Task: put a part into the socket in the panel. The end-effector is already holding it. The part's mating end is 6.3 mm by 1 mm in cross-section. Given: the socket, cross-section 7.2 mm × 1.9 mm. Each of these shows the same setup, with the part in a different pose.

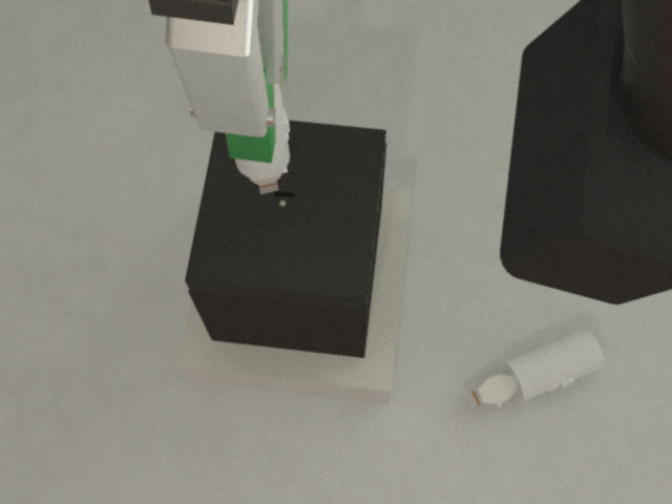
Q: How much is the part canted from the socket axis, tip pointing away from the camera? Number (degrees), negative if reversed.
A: -0.6

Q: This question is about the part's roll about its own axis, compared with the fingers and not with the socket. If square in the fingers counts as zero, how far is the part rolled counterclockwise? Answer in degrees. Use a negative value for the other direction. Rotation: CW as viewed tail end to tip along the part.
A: +20.4

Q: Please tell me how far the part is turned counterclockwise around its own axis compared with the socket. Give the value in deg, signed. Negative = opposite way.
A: +20.4

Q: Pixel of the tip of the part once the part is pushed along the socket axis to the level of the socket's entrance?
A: (270, 195)

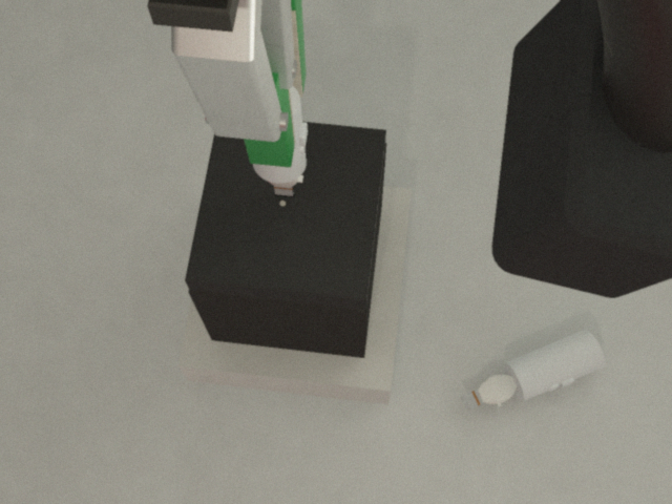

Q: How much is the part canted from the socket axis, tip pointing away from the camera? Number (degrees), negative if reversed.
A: 0.0

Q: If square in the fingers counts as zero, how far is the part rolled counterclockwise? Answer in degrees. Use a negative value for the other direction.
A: 0.0

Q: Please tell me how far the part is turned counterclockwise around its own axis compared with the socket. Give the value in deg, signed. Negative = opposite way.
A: 0.0

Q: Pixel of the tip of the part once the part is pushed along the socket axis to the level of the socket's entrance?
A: (284, 194)

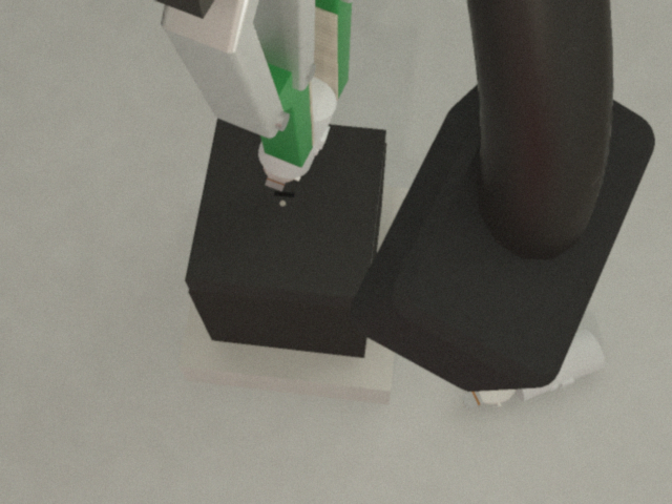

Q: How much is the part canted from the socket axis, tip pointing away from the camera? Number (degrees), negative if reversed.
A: +3.6

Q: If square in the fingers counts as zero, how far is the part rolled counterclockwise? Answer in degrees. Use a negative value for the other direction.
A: +8.0

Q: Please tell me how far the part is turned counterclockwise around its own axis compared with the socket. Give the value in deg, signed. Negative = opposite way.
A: -9.0

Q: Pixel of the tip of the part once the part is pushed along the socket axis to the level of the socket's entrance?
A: (274, 192)

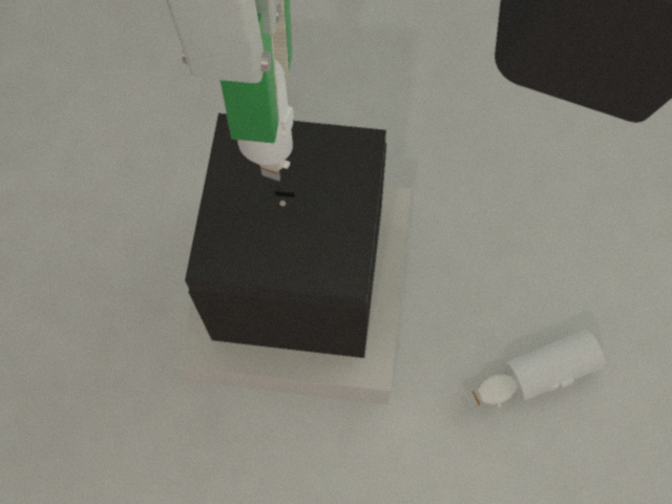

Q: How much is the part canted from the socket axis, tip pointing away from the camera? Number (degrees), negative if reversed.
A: 0.0

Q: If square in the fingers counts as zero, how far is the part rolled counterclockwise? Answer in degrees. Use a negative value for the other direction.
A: -14.7

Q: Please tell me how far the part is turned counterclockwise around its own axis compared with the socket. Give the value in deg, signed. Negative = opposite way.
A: -14.7

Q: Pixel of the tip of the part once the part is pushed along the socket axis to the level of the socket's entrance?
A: (274, 194)

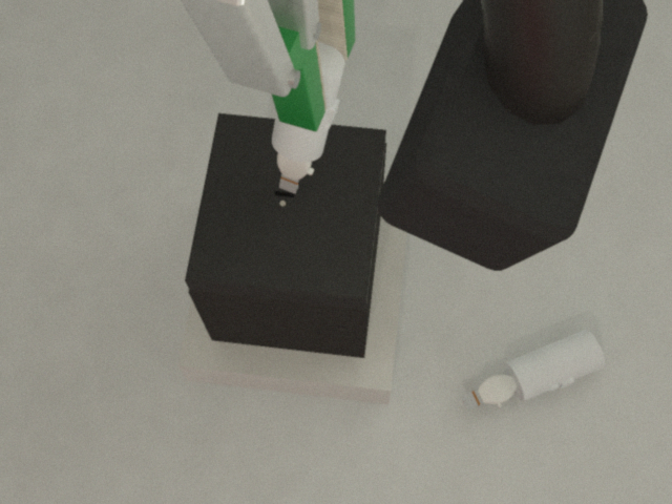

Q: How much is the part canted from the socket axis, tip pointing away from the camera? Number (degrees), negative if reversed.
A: -12.4

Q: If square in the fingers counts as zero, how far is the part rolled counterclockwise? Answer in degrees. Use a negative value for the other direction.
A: -1.0

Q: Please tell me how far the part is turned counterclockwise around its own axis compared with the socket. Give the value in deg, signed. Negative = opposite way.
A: -13.0

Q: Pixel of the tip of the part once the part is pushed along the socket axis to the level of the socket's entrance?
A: (288, 191)

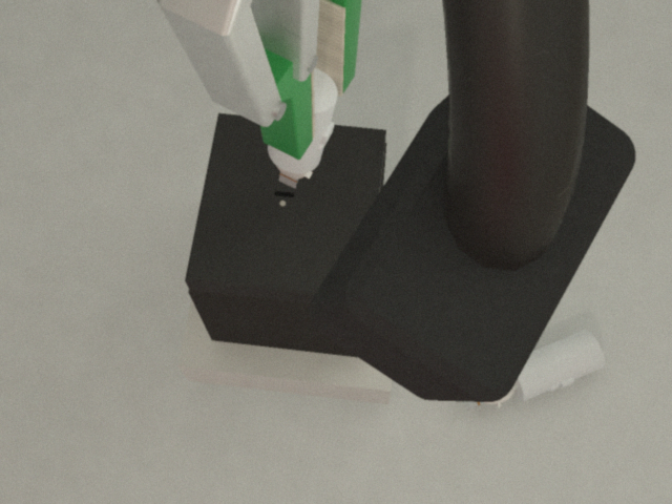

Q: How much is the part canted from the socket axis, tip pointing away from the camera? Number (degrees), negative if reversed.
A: +2.1

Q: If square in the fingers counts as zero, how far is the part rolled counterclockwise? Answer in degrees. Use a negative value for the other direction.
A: +4.5

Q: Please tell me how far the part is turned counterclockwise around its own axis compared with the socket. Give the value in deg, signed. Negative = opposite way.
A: -17.5

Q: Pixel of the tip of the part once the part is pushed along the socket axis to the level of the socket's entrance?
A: (288, 192)

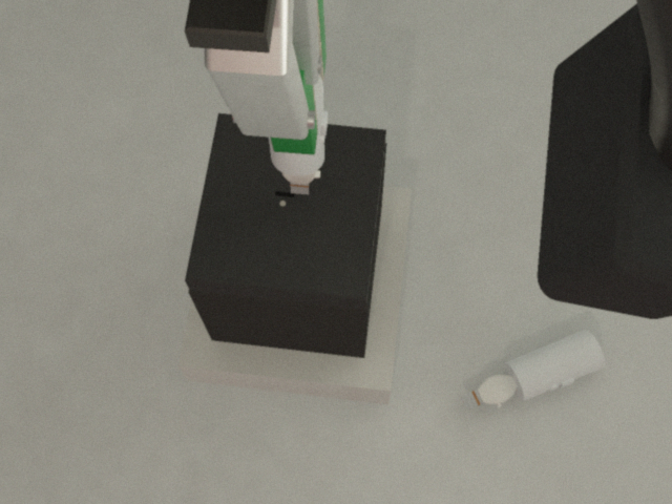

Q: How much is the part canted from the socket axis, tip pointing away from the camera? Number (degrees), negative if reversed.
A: -4.1

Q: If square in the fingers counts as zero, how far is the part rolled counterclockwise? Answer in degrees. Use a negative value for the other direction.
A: -0.1

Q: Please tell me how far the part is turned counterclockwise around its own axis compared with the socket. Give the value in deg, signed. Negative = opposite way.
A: +1.3

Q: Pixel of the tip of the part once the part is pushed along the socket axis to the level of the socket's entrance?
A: (300, 194)
